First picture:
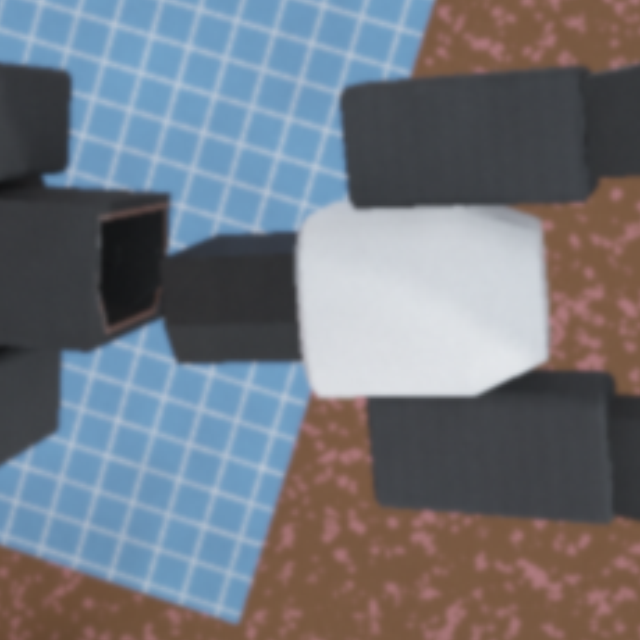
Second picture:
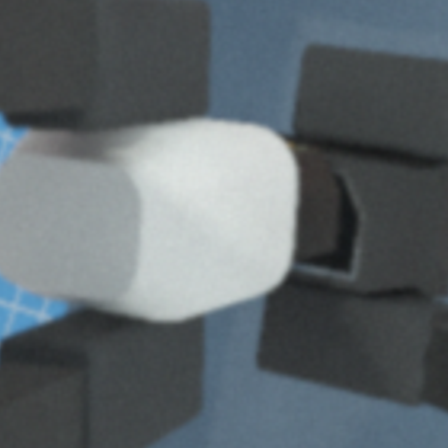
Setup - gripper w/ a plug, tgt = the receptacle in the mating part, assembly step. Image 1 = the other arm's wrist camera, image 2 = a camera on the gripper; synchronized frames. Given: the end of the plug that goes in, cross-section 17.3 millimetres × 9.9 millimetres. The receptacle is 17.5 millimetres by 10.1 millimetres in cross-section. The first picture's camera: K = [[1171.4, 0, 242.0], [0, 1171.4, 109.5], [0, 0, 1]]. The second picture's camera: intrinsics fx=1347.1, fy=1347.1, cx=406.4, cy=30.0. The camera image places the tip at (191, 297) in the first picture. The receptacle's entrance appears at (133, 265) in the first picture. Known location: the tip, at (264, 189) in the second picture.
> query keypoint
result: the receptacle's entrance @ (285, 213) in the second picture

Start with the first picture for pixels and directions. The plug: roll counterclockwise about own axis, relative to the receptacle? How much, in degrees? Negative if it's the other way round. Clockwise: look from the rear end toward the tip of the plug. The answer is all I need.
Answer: 1.9
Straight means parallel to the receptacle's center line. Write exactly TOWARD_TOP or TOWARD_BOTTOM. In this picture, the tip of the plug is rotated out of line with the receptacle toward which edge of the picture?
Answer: TOWARD_BOTTOM
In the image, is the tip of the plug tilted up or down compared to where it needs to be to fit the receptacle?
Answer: down
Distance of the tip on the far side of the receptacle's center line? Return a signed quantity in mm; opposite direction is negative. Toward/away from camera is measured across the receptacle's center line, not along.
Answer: 0.0
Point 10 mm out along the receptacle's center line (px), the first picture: (233, 273)
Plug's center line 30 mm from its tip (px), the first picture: (516, 287)
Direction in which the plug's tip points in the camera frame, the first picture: [-0.96, 0.07, 0.27]
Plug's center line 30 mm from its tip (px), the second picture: (81, 222)
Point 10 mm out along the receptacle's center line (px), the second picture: (238, 213)
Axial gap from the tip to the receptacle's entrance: 6.1 mm
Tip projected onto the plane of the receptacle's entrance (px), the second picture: (292, 190)
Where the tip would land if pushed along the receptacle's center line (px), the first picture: (130, 292)
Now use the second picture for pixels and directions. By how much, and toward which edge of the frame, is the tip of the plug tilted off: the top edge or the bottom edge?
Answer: 6.1° toward the top edge
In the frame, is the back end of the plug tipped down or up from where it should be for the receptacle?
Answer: down
